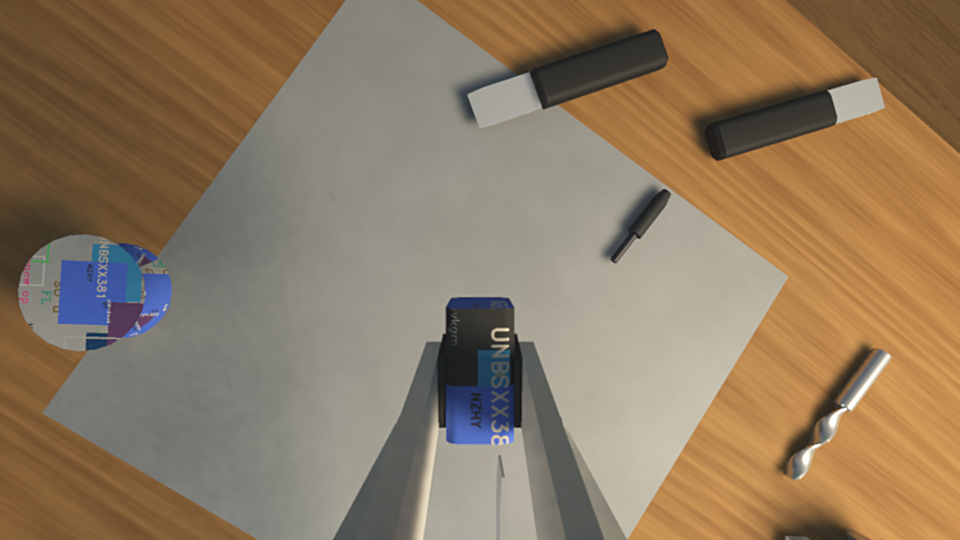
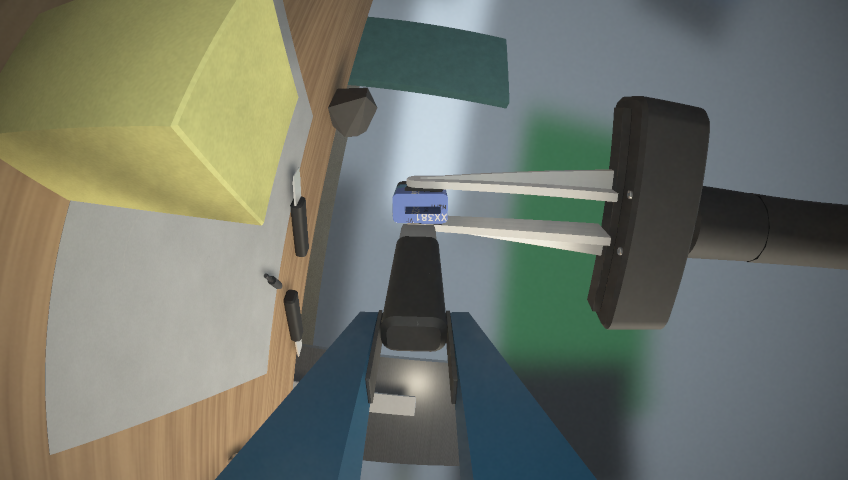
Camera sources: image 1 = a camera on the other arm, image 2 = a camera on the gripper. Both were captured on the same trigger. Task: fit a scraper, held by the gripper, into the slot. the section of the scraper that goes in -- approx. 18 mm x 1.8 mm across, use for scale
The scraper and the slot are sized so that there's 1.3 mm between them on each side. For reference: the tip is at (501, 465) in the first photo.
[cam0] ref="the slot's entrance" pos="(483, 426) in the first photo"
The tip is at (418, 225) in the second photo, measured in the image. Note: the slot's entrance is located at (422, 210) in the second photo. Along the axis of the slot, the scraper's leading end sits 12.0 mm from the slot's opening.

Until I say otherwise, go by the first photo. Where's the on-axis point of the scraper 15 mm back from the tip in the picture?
(501, 517)
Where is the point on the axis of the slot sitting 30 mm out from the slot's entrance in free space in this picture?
(483, 531)
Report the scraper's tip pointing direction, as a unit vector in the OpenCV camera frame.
[0.00, -1.00, -0.04]
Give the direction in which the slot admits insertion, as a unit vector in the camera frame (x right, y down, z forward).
[0.00, -1.00, -0.04]
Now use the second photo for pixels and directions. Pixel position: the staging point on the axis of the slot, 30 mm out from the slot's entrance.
(422, 227)
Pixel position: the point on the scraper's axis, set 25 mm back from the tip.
(417, 241)
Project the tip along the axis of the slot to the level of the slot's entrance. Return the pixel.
(418, 218)
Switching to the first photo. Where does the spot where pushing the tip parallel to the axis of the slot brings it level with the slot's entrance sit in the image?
(501, 424)
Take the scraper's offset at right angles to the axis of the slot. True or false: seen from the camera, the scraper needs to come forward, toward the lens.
True
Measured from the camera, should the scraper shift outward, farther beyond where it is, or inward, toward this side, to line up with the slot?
Inward
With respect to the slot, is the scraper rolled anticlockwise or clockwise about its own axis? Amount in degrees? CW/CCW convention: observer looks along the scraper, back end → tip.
clockwise, 2°
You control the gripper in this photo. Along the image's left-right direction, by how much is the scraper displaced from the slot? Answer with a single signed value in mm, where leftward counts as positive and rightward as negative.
-5.1 mm
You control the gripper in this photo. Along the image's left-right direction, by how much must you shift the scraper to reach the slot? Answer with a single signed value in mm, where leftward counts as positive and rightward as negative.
+5.1 mm
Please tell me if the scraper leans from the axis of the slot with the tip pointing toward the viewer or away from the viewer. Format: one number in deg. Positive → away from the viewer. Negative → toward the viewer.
0
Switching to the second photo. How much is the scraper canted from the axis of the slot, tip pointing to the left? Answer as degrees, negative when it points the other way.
0
